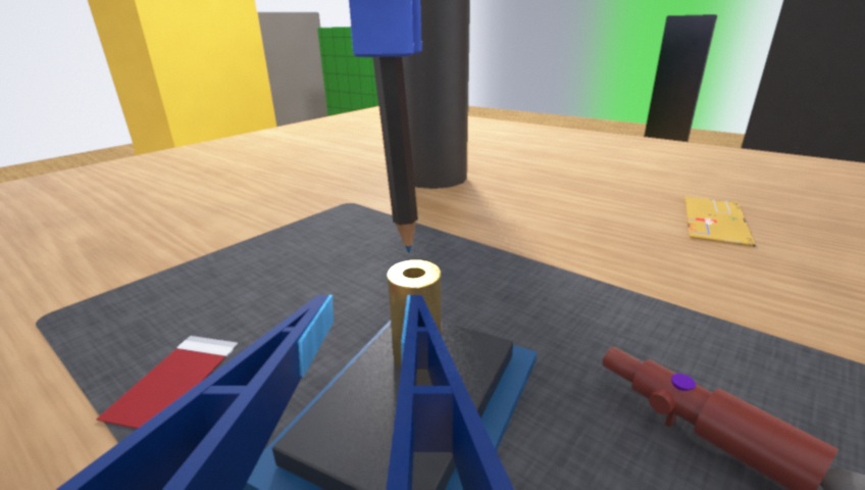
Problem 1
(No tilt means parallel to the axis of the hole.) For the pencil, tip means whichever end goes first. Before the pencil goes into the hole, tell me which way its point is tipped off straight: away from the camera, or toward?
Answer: Toward

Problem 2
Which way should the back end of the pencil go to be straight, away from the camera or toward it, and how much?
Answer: Toward the camera, 4 degrees.

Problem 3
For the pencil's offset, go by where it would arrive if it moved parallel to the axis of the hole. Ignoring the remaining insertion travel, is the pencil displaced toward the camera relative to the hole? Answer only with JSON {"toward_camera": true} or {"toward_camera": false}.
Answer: {"toward_camera": true}

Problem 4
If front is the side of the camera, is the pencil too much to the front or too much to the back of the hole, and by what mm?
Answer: Too much to the front, 5 mm.

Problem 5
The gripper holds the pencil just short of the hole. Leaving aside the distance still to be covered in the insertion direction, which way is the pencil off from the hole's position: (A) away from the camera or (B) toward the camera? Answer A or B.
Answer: B

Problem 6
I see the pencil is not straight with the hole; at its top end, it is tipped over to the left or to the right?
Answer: It is tipped to the left.

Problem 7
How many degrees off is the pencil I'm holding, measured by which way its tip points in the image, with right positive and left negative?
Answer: 3°

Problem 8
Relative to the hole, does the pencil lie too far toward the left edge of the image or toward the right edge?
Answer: It lies too far toward the left edge.

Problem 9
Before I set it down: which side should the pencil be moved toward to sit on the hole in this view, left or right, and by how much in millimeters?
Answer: Right, 2 millimeters
